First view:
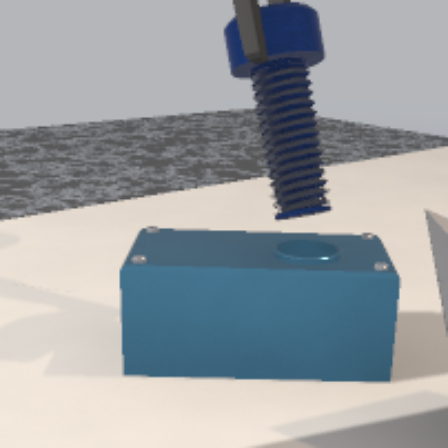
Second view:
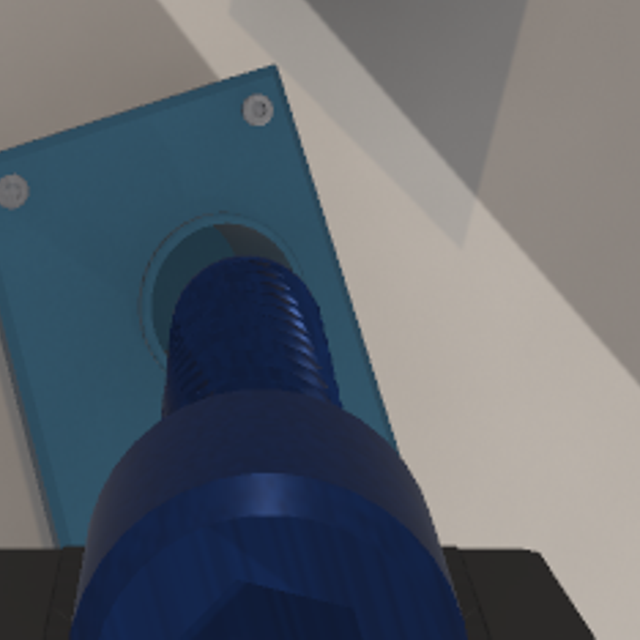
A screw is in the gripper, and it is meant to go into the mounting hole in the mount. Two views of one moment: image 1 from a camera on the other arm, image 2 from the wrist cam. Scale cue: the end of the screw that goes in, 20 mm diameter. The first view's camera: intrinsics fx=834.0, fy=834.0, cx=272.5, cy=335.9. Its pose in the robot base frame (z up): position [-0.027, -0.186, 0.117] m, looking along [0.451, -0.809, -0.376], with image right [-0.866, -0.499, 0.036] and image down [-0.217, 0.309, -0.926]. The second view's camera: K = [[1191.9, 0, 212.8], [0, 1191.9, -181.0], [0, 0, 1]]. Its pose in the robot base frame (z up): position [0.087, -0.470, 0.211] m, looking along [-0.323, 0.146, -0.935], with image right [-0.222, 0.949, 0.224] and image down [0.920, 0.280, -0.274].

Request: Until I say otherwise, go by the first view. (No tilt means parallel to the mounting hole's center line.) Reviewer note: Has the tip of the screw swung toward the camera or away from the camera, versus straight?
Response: The tip has swung 16° toward the camera.
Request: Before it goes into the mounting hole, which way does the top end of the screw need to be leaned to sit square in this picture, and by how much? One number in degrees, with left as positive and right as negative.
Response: -13°
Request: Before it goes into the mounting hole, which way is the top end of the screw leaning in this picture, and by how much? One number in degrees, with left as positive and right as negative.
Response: 13°
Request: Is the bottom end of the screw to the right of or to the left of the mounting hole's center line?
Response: Left
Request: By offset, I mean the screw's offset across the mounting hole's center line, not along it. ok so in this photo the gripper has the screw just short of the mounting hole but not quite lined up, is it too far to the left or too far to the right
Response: too far to the left
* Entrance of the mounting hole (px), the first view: [307, 248]
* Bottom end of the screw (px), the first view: [303, 215]
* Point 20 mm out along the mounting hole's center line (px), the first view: [310, 188]
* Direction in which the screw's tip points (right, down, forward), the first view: [0.17, 0.98, 0.09]
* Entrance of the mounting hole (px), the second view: [226, 303]
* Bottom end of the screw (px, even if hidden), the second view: [246, 328]
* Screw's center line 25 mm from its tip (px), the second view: [252, 427]
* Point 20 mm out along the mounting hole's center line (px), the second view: [264, 321]
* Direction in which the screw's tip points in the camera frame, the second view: [0.00, 0.00, 1.00]
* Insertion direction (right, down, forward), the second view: [-0.22, 0.27, 0.94]
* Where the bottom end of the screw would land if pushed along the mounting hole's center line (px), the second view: [225, 318]
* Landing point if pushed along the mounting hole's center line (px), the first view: [302, 247]
